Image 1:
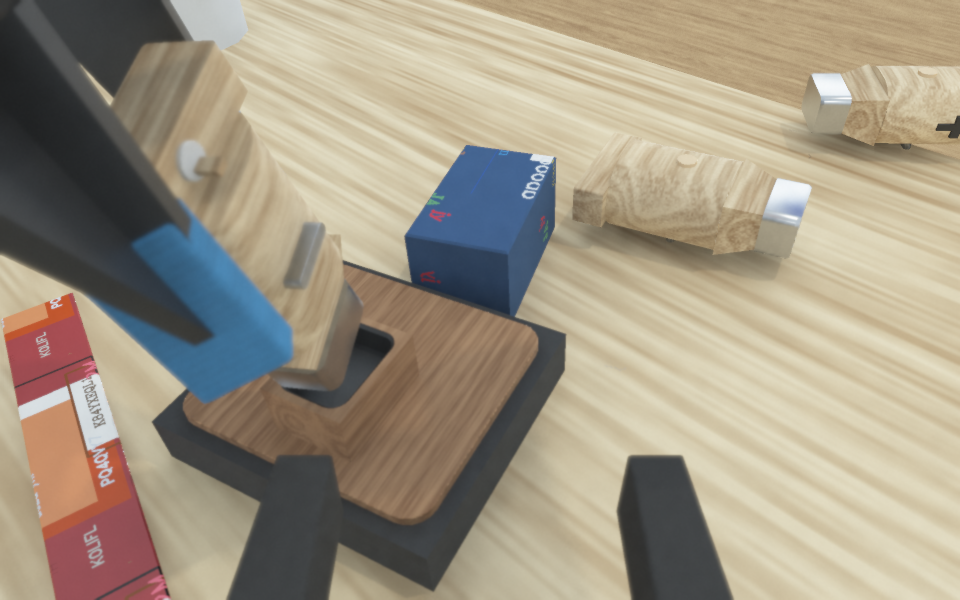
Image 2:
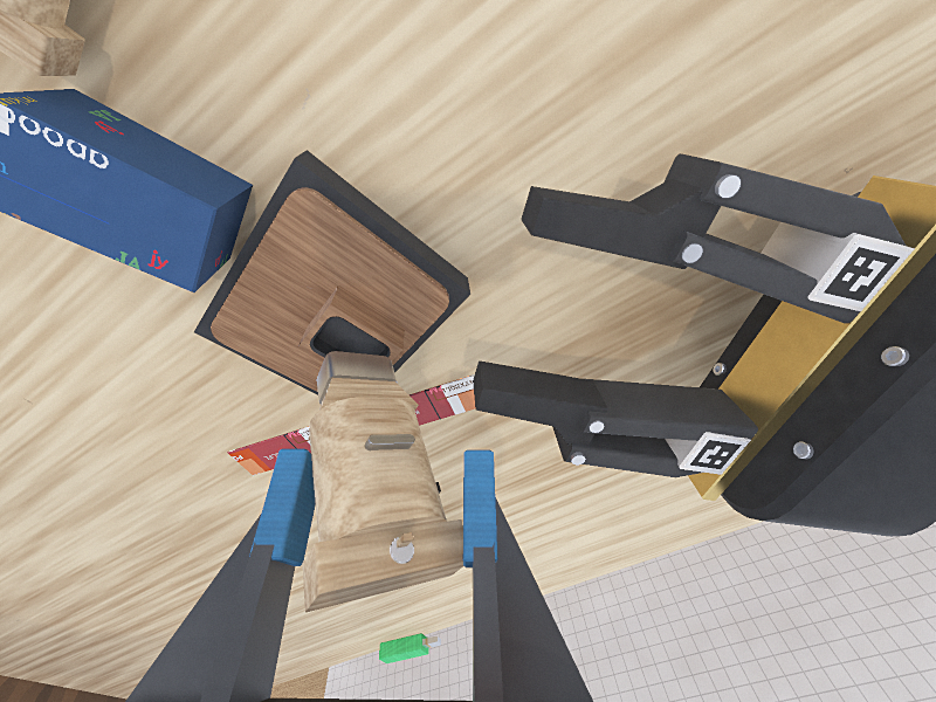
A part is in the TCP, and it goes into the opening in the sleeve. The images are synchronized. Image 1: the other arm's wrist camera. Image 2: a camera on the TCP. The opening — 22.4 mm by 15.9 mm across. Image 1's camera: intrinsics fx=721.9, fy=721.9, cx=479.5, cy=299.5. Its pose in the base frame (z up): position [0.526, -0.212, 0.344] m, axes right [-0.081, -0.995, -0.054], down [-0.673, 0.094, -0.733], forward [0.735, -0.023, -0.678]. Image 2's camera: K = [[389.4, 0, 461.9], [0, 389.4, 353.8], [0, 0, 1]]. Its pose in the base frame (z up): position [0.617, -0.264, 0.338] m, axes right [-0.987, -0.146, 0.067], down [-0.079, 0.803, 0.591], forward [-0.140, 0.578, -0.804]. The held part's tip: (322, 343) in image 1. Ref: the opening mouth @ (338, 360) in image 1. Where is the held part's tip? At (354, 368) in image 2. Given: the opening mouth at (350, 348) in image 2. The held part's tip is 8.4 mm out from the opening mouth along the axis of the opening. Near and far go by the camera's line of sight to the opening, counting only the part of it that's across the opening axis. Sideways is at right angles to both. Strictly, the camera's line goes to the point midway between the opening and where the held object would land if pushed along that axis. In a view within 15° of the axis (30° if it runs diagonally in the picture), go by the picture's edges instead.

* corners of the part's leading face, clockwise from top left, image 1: (306, 298), (365, 302), (340, 391), (277, 385)
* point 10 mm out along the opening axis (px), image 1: (329, 328)
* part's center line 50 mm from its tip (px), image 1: (188, 201)
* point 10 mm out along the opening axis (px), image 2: (345, 366)
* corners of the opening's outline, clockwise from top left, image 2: (333, 314), (391, 350), (365, 378), (308, 346)
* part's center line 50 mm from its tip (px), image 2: (383, 521)
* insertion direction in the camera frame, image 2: [-0.07, -0.59, 0.80]
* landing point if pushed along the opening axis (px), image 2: (358, 353)
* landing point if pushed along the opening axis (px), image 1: (330, 369)
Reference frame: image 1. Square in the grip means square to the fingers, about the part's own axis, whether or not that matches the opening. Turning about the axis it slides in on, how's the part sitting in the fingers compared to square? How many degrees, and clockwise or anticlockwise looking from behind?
29.4 degrees clockwise
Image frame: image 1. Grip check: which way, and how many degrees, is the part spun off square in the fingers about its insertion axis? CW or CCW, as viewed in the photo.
CW 29.4°
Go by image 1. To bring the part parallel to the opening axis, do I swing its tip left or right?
left
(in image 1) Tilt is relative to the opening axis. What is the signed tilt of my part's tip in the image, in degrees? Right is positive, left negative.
15.0°
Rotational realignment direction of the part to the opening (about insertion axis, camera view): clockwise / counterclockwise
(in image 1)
clockwise
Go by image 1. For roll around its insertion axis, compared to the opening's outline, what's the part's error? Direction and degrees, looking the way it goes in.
Counterclockwise 15.2°
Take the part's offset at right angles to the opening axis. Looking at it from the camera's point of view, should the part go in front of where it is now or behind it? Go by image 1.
behind
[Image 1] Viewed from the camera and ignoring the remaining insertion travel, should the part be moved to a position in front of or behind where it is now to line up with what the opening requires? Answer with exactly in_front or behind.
behind
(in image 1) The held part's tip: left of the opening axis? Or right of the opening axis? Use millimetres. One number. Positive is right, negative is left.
-2
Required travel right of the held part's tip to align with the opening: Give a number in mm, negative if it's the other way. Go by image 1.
2
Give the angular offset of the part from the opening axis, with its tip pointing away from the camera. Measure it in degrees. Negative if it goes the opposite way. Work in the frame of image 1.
13.3
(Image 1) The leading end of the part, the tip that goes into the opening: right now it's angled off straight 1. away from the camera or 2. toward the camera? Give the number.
1
